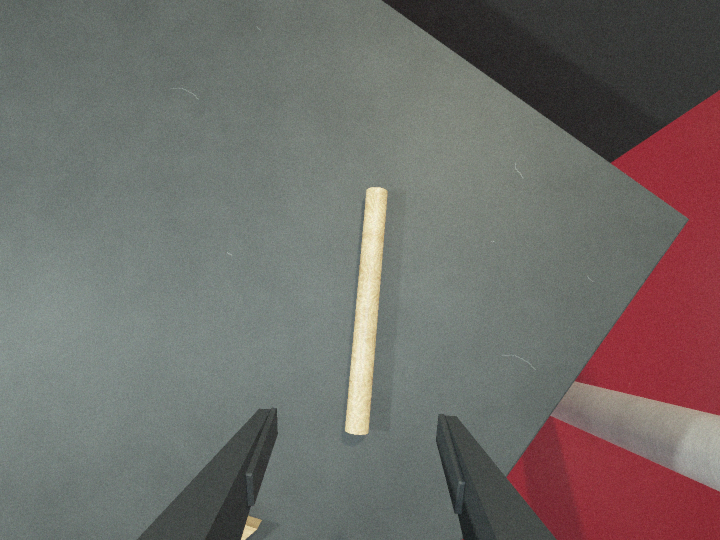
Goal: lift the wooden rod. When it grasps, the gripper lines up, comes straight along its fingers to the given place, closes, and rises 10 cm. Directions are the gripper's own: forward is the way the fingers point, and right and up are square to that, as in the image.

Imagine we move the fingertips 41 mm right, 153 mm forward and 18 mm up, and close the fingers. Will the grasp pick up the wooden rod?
No.

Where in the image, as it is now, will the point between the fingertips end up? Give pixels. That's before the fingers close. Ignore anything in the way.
(414, 274)

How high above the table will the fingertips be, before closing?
6 mm
